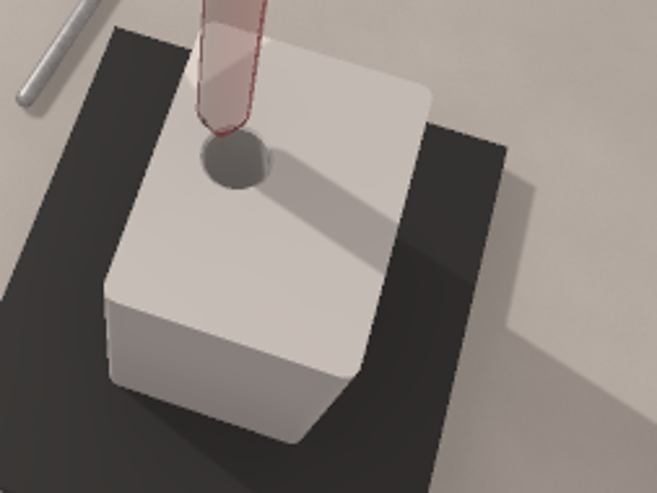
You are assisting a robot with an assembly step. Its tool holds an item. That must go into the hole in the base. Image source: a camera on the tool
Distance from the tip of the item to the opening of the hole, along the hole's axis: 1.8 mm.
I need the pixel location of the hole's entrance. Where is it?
(237, 157)

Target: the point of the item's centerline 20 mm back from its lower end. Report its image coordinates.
(227, 75)

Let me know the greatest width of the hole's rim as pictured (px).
67

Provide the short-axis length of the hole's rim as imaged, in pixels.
60

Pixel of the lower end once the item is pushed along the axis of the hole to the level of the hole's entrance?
(220, 136)

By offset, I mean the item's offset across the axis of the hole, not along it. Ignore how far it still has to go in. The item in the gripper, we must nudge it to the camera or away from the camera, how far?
To the camera, 3.6 mm.

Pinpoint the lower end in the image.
(221, 132)

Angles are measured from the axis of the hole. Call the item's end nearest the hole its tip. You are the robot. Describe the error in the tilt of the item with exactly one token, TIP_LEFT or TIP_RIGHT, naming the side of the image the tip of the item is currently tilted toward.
TIP_RIGHT

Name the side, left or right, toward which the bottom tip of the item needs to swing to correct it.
left

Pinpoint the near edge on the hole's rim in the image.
(231, 187)

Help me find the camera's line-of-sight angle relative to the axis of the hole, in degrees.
26

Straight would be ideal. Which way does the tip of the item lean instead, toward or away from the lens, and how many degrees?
Toward the lens, 2°

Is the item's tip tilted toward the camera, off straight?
Yes.
